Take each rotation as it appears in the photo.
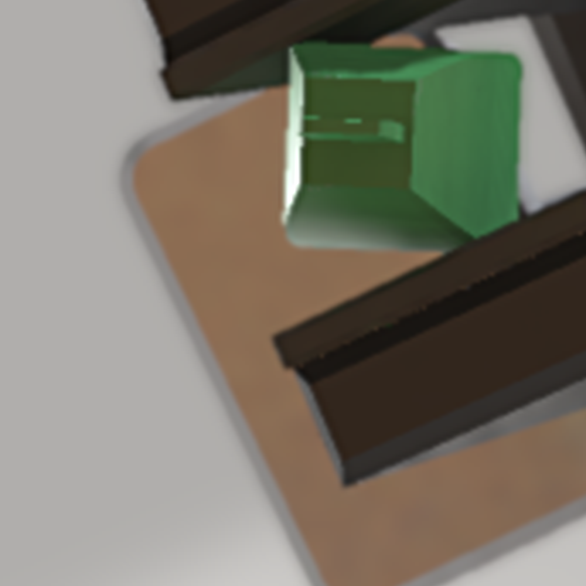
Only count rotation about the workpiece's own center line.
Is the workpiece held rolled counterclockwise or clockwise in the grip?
Clockwise
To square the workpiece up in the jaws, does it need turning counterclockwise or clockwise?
Counterclockwise
